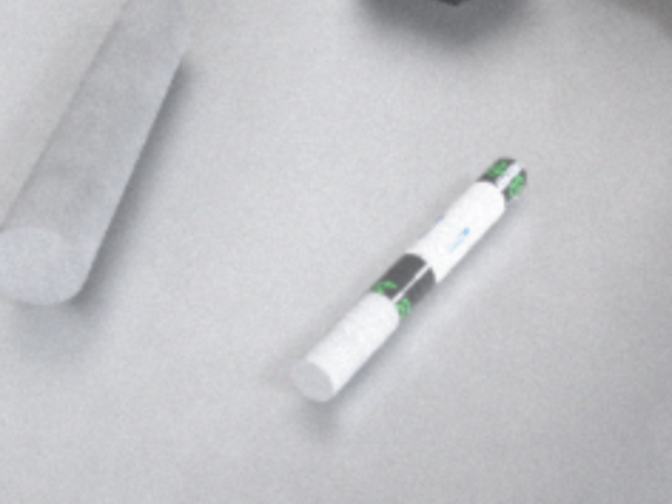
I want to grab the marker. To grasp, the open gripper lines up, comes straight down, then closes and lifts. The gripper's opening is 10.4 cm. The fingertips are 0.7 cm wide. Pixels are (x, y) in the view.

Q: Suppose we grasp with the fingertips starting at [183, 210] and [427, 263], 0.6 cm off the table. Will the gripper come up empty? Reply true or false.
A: true
